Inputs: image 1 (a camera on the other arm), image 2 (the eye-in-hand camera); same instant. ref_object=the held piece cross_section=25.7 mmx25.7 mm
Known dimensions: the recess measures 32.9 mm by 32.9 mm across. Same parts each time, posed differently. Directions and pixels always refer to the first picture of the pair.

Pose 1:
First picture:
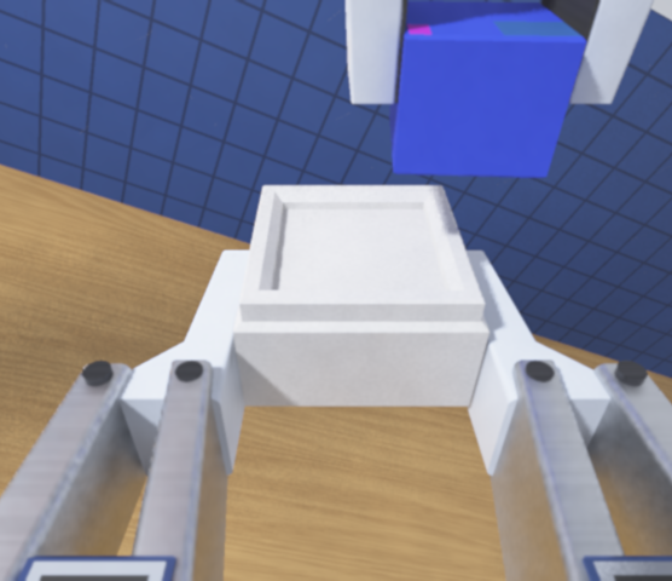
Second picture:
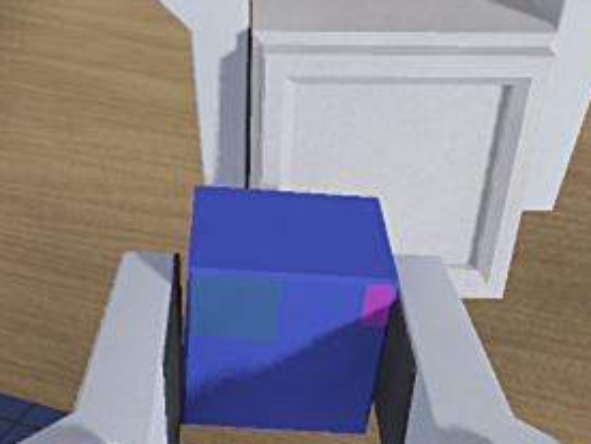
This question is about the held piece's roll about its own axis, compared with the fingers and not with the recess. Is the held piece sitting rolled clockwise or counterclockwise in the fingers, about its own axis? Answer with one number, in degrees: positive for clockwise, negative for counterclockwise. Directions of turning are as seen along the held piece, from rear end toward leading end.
3.7
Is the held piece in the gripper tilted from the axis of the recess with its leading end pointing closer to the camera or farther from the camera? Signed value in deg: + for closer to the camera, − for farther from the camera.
0.0
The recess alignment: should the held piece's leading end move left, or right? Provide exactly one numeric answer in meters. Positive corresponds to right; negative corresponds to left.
-0.018

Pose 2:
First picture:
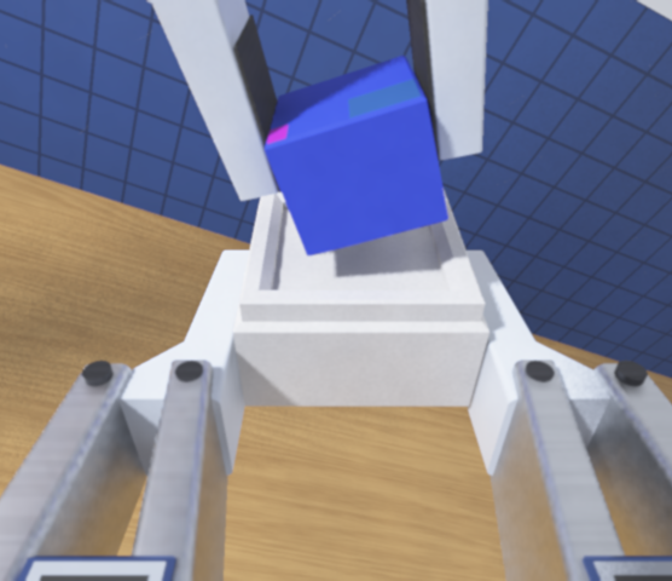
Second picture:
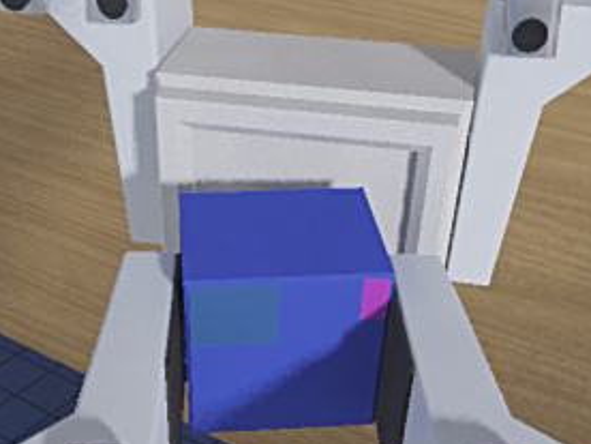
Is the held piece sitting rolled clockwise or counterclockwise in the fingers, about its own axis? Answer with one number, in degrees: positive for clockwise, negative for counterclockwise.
-0.1
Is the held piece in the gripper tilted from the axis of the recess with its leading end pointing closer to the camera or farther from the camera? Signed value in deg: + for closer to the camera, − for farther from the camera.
0.2
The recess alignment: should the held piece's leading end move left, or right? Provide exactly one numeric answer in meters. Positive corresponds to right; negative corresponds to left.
-0.003

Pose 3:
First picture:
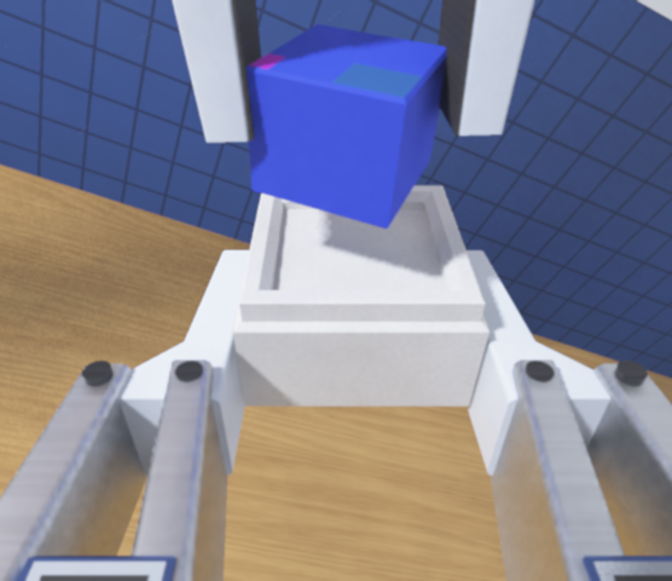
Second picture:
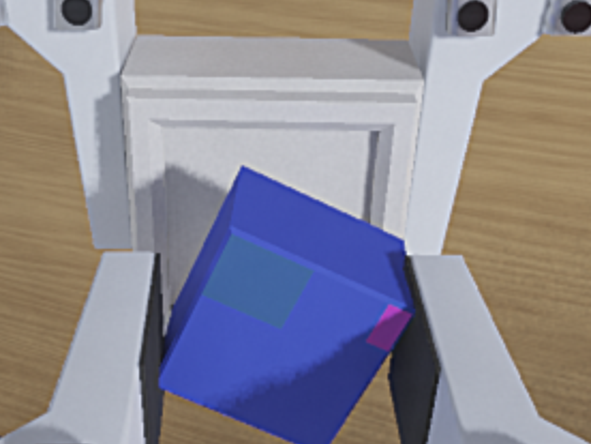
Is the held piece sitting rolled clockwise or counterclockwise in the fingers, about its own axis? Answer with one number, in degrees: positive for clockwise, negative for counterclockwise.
24.0
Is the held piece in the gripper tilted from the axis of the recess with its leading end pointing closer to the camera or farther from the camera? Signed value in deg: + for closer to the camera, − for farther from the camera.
-3.4
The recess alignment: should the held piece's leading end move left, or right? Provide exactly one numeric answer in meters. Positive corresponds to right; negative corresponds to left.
0.003

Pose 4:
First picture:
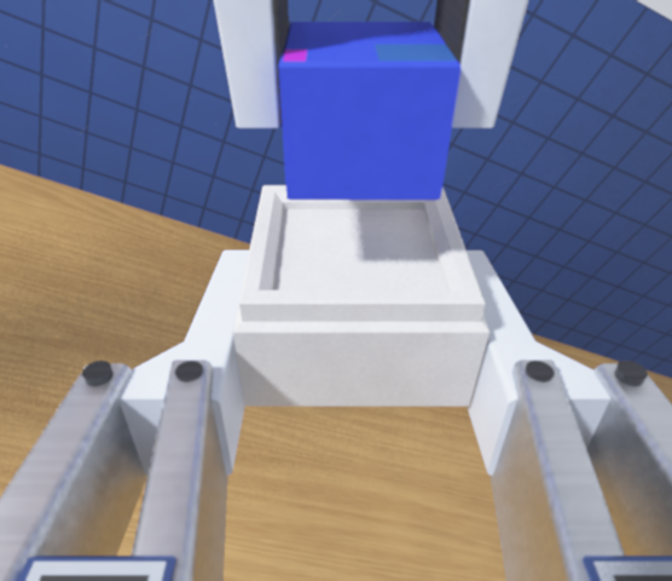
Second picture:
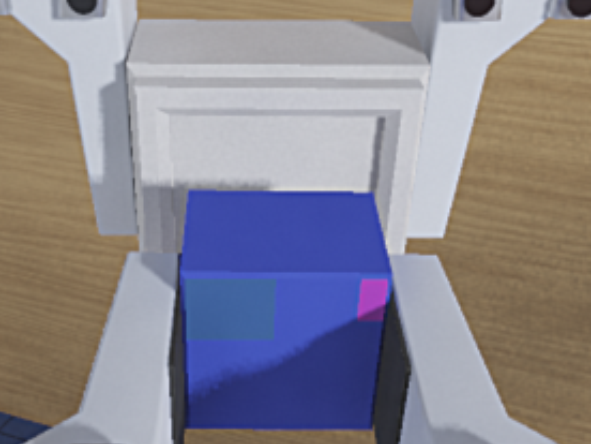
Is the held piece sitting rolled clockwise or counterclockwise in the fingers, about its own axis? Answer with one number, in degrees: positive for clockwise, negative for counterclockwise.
0.0
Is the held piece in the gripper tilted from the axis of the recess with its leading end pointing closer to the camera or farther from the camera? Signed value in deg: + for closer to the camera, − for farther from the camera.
0.0
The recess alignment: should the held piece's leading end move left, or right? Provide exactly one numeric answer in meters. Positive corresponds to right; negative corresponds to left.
0.000

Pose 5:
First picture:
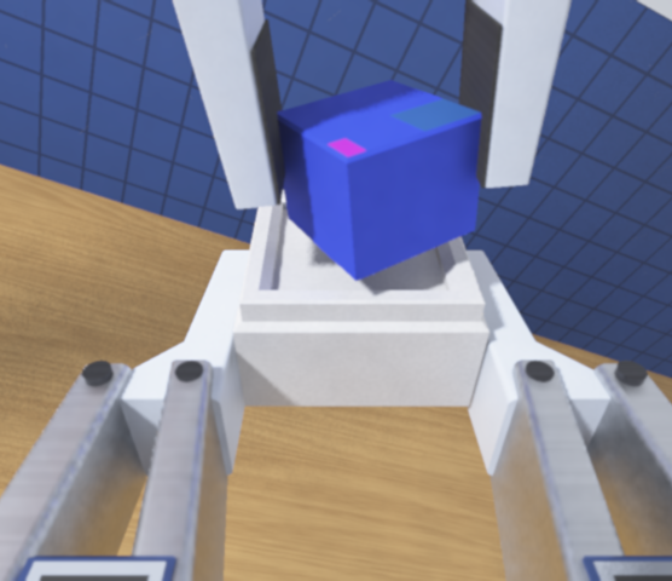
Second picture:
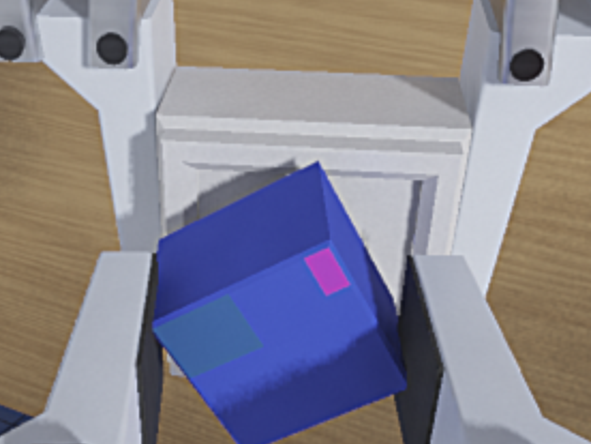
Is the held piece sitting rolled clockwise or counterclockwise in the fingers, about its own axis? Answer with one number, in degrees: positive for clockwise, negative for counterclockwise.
-29.6
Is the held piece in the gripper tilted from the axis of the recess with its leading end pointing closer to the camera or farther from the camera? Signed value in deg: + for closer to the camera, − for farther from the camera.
0.4
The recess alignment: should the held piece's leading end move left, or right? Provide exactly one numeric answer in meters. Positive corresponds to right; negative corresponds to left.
-0.004
